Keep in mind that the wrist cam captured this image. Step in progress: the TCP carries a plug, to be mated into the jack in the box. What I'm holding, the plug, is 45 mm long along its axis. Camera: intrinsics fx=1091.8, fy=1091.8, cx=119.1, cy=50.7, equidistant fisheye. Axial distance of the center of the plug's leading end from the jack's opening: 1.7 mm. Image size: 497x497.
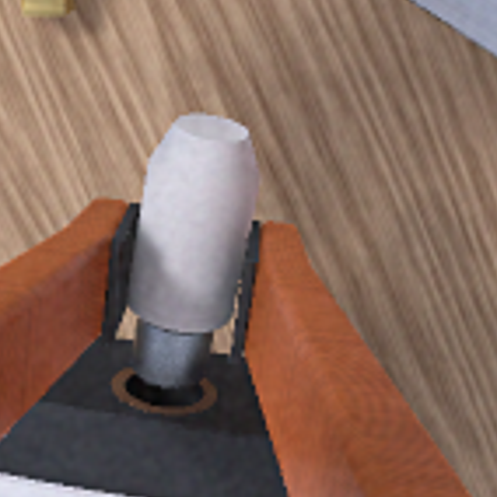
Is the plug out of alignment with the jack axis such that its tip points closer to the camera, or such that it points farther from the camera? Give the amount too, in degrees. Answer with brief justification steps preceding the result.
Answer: Tip at [166, 375]
30 mm back along its center line: [196, 216]
If it were straight, that would be at [188, 208]
The difference has a component of 5.9 px closer to the camera
At about 1.96 px/mm, that's 5.9 / 1.96 = 3.0 mm
Its back end leans asin(3.0 / 30) = 6° that way, so its tip points farther from the camera
Final answer: 6 degrees farther
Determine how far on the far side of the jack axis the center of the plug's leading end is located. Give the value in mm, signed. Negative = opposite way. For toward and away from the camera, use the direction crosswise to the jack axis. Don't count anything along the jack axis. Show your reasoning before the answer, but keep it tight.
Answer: Tip at [166, 375], jack at [164, 388]
Gap along the axis ≈ 1.7 mm
Pushed straight in, it lands at [165, 384]
Its miss has a component of 4.4 px farther from the camera
Scale that way ≈ 2.69 px/mm
Offset = 4.4 / 2.69 = 1.6 mm
Final answer: +1.6
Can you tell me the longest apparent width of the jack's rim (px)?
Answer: 80
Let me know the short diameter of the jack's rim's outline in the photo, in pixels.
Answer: 36
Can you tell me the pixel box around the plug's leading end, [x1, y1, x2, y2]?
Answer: [139, 361, 192, 390]
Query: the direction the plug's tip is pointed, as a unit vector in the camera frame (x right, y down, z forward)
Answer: [-0.14, 0.95, 0.28]
